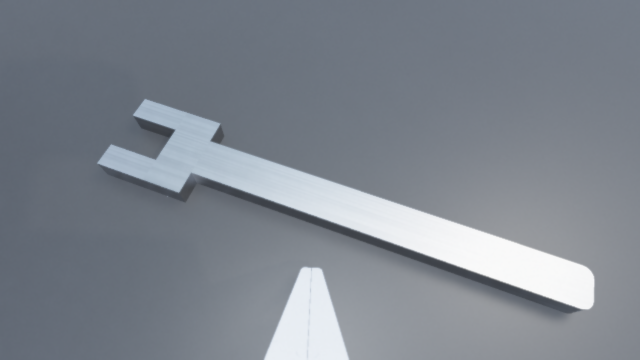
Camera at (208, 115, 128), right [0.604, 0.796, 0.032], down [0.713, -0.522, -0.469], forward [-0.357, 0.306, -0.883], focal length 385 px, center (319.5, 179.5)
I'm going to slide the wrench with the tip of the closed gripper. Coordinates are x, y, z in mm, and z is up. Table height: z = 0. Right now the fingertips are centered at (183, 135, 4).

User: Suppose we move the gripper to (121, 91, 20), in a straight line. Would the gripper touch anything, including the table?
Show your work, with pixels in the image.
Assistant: Path of the gripper's tip: (311, 272) to (77, 184)
Height above the table: 4 mm to 20 mm
Nothing is in the way.
Answer: No

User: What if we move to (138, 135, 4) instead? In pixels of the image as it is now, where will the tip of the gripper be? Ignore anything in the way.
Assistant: (237, 173)

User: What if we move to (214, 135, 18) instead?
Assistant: (380, 351)
